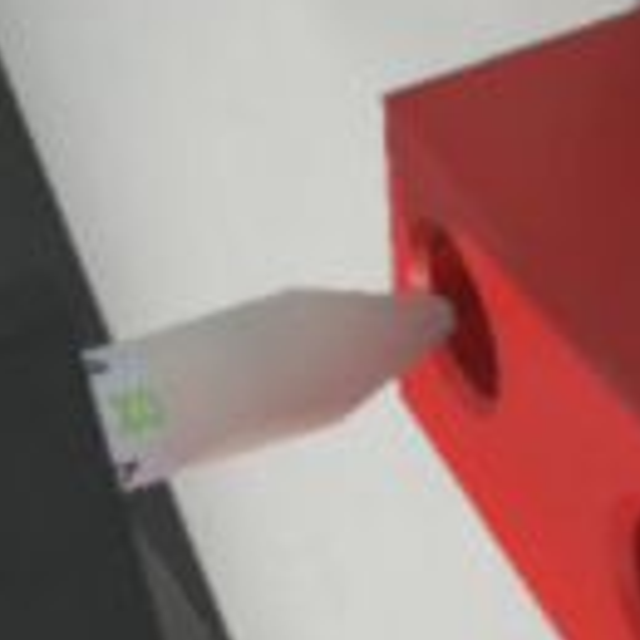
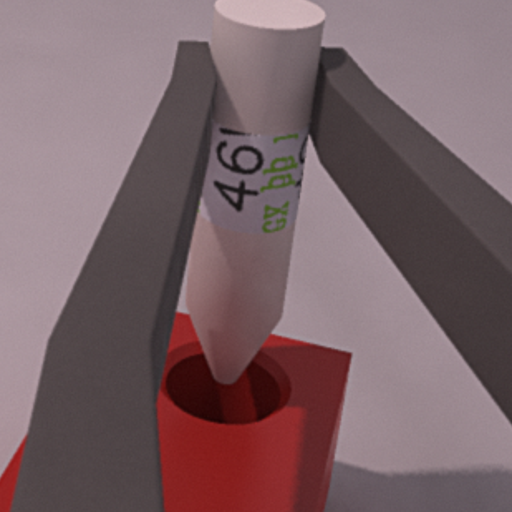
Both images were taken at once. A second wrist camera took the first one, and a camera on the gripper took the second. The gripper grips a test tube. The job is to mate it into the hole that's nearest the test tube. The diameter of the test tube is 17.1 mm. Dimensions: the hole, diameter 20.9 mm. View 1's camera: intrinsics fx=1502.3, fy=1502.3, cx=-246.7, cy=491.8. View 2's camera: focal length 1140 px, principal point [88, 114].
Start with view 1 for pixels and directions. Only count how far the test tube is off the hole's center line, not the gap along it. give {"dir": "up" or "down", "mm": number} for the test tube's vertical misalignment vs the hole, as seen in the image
{"dir": "up", "mm": 0.7}

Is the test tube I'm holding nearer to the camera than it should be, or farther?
It's farther than it should be.

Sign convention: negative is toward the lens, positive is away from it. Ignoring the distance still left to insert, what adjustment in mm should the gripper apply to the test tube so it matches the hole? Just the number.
-0.6
